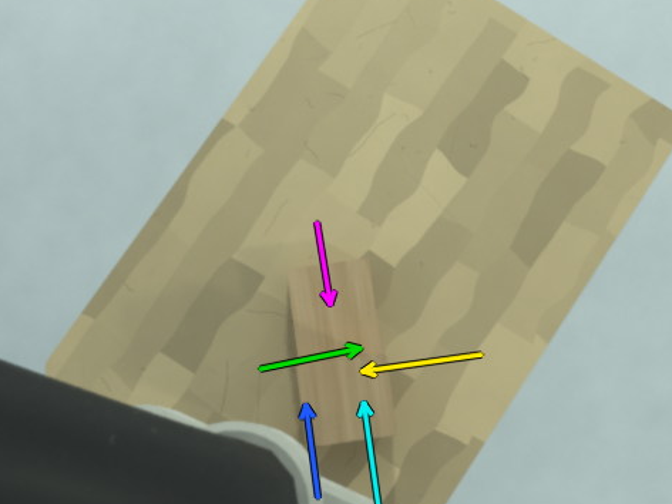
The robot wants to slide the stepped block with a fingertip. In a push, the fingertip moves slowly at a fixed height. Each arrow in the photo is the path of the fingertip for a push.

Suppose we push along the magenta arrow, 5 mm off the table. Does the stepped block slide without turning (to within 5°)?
Yes.

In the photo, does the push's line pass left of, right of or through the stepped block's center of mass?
Through it

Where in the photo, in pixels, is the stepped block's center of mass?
(342, 375)

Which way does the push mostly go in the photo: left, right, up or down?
down

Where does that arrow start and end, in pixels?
From (317, 223) to (330, 304)
